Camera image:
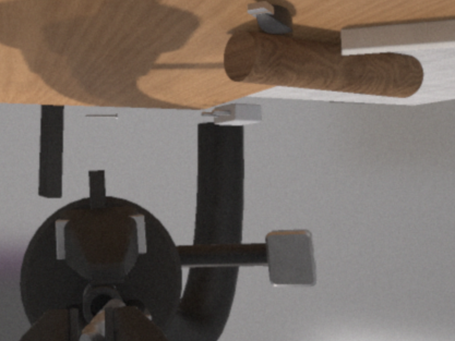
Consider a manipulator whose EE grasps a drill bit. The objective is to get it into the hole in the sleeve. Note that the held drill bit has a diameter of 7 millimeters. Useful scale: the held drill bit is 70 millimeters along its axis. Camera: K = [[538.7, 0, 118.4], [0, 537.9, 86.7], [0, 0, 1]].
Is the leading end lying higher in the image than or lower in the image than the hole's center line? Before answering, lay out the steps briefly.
Leading end at [115, 309], hole at [103, 308]
Gap along the axis ≈ 12.3 mm
Pushed straight in, it lands at [114, 305]
Its miss has a component of 2.7 px toward the top of the picture
Scale that way ≈ 3.04 px/mm
Offset = 2.7 / 3.04 = 0.9 mm
So: Higher
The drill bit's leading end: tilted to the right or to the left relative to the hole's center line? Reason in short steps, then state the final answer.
Leading end at [115, 309]
50 mm back along its center line: [98, 335]
If it were straight, that would be at [126, 336]
The difference has a component of 28.9 px to the left
At about 4.13 px/mm, that's 28.9 / 4.13 = 7.0 mm
Its tail end leans asin(7.0 / 50) = 8° that way, so its leading end points to the right
So: Right
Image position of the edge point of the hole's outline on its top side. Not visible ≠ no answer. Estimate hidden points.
[103, 294]
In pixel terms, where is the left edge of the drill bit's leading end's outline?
[107, 309]
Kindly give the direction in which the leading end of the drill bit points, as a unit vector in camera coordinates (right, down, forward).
[0.08, 0.27, 0.96]
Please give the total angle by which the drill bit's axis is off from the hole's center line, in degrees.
8
